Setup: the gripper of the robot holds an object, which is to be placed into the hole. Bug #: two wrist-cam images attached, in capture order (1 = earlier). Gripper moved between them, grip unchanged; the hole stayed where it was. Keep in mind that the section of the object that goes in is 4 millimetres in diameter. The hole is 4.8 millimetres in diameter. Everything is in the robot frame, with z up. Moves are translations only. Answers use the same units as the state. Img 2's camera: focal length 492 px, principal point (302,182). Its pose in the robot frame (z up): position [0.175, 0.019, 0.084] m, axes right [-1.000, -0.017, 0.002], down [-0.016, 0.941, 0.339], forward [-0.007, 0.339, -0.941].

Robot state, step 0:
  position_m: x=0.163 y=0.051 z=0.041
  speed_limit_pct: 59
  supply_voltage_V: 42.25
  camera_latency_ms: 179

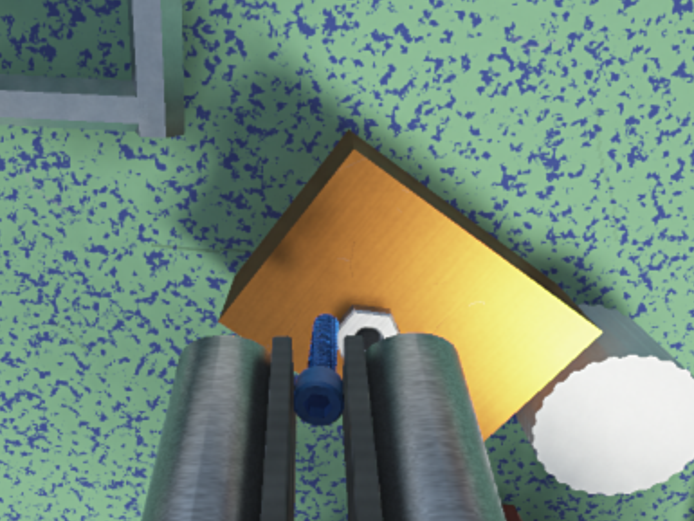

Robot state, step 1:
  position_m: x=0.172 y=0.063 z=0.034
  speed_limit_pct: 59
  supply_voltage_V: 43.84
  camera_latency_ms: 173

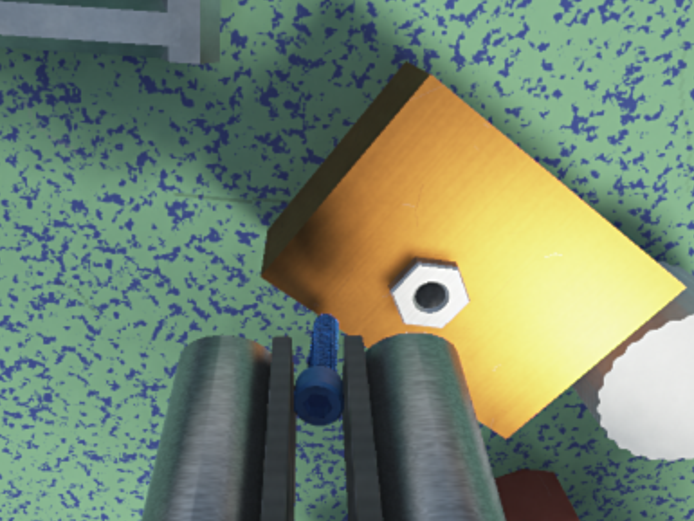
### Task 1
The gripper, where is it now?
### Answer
x=0.172 y=0.063 z=0.034

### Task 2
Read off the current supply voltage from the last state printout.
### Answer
43.84 V
